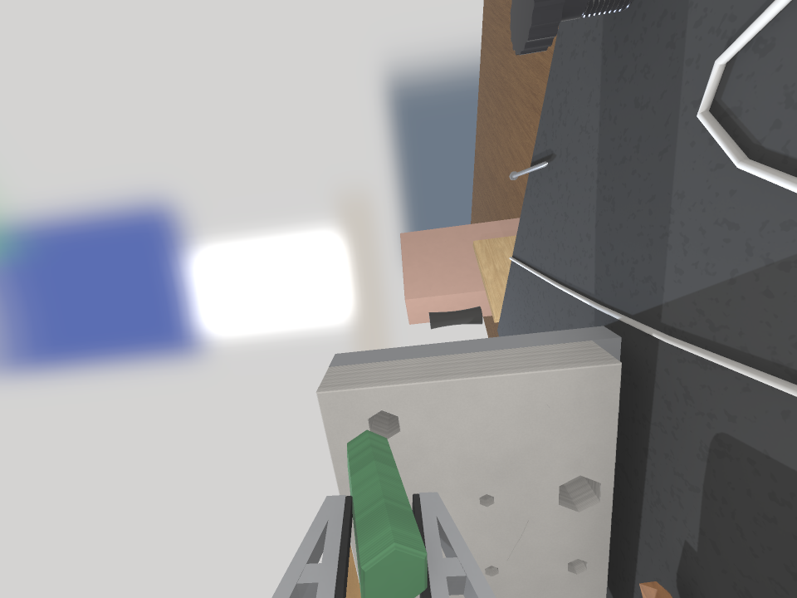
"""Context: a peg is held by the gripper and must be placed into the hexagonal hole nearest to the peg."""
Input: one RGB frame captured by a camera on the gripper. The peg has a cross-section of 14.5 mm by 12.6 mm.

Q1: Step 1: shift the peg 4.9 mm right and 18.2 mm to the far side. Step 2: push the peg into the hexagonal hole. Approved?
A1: No. Tilt the peg's back end 13.0° left and 12.3° to the far side, pivoting on its tip. Roll it 7.8° counterclockwise, as seen from its back end. Then make that move, and push it straight in.
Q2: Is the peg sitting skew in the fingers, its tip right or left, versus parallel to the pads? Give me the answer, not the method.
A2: Left
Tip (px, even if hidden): (367, 450)
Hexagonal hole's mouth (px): (384, 425)
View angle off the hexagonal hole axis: 37.9°
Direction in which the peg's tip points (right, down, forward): [-0.22, -0.10, 0.97]
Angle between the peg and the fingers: 18.8°
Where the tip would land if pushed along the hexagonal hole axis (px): (378, 388)
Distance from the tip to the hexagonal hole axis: 18.8 mm
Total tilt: 17.8°
